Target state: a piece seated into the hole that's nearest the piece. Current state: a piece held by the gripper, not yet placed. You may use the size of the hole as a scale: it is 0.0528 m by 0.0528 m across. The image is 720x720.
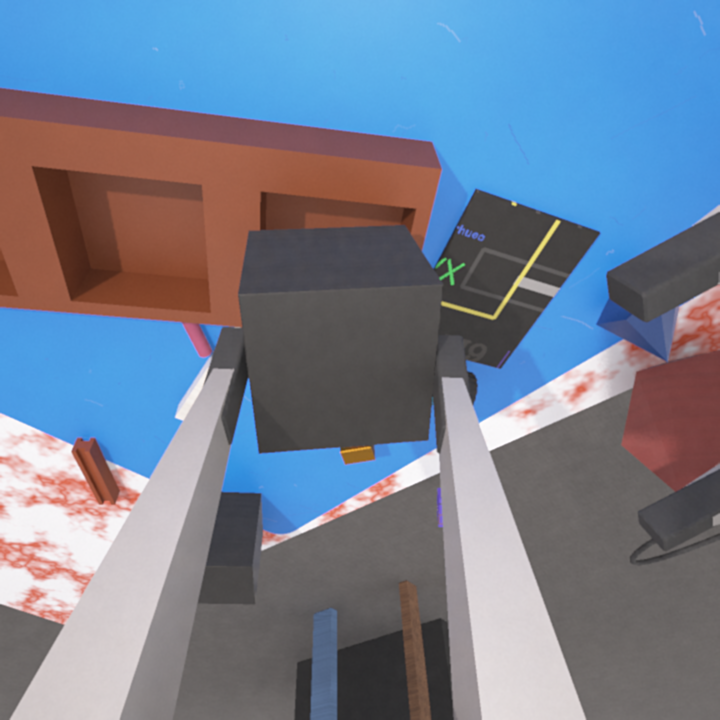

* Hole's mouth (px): (331, 267)
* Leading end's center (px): (329, 298)
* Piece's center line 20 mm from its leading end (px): (334, 325)
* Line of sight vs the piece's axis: 25 degrees
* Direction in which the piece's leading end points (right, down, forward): [-0.12, -0.53, 0.84]
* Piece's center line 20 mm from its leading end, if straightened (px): (329, 335)
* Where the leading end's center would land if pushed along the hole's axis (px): (330, 270)
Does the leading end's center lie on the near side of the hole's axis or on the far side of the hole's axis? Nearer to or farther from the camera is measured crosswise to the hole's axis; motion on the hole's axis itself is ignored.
Far side
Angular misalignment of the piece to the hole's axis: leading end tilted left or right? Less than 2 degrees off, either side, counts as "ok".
Left
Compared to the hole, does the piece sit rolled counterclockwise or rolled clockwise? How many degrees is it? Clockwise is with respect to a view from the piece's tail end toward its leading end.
7 degrees counterclockwise
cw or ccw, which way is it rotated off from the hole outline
ccw
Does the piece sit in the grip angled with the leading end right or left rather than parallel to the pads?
Left
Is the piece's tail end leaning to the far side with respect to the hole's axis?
No
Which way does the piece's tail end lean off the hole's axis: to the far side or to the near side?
Near side
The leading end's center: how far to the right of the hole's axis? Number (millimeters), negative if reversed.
-0.6
